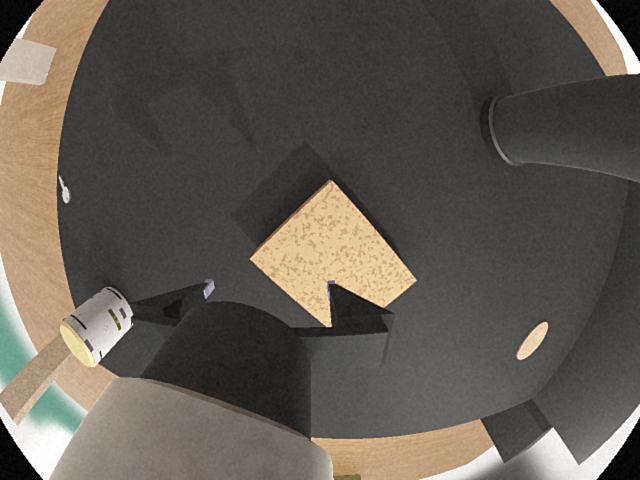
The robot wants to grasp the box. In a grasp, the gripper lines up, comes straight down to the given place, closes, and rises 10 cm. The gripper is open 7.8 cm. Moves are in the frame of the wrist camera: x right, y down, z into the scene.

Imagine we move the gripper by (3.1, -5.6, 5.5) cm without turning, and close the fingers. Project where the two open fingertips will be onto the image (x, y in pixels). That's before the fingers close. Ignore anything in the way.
(272, 211) and (359, 210)

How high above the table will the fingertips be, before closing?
1.6 cm

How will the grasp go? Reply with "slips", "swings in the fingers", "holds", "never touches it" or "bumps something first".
bumps something first
